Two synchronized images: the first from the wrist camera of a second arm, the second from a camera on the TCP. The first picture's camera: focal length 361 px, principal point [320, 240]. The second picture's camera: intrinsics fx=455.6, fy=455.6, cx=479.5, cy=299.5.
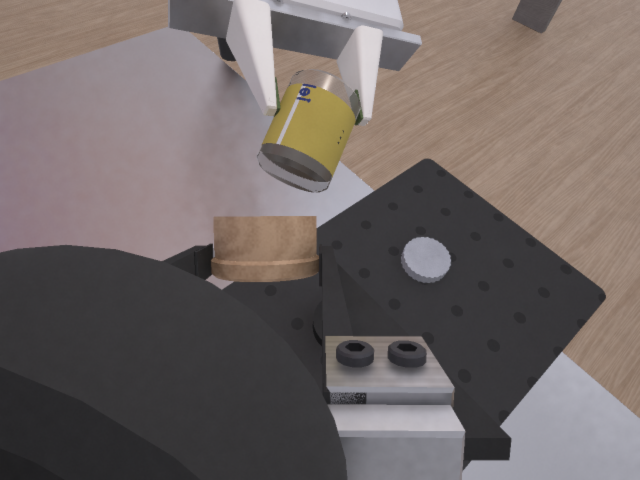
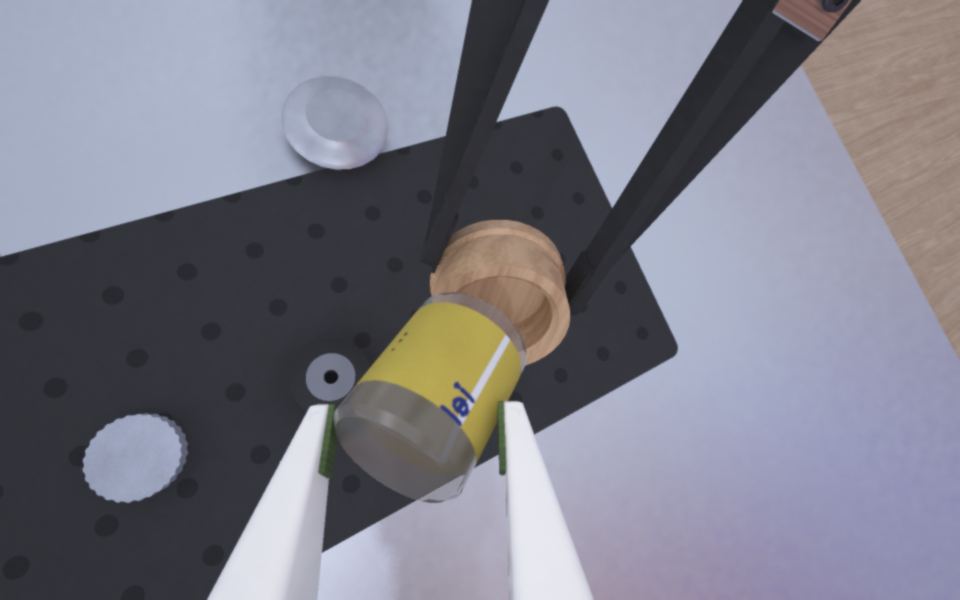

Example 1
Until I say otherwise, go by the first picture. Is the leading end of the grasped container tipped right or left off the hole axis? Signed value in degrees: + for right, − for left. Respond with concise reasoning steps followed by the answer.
Leading end at [290, 177]
30 mm back along its center line: [315, 118]
If it were straight, that would be at [289, 108]
The difference has a component of 26.6 px right
At about 2.21 px/mm, that's 26.6 / 2.21 = 12.0 mm
Its tail end leans asin(12.0 / 30) = 24° that way, so its leading end points left
So: -24

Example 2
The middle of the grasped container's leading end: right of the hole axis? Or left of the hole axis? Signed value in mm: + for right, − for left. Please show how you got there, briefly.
Leading end at [290, 177], hole at [265, 216]
Gap along the axis ≈ 17.4 mm
Pushed straight in, it lands at [291, 216]
Its miss has a component of 25.5 px right
Scale that way ≈ 2.18 px/mm
Offset = 25.5 / 2.18 = 11.7 mm
So: 11.7

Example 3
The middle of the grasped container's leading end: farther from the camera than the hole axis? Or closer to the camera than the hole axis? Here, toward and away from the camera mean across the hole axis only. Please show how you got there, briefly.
The first picture: leading end at [290, 177], hole at [265, 216]
The second picture: leading end at [473, 335], hole at [500, 322]
Let g be the gap along the axis, d the offset away from the first picture's camera, and s the offset to the right in the first picture
s ≈ 11.7 mm
In the first picture it looks 17.4 mm out along the axis: 1.0 g = 17.4
In the second picture it looks 3.2 mm out along the axis: 0.68 g + 0.68 d - 0.26 s = 3.2
Solving: g = 17.4 mm, d = -8.2 mm
So: Closer

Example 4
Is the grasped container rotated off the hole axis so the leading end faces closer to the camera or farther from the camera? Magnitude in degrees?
Closer, 10 deg

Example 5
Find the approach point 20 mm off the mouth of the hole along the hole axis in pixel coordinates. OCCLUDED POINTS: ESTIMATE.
[265, 173]

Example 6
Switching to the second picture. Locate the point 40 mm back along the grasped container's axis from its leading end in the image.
[401, 447]

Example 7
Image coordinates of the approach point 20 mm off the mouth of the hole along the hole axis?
[502, 367]

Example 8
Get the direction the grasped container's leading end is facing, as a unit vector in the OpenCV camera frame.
[0.42, -0.60, 0.68]

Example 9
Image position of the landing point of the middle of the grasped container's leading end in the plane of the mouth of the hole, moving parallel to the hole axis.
[473, 297]
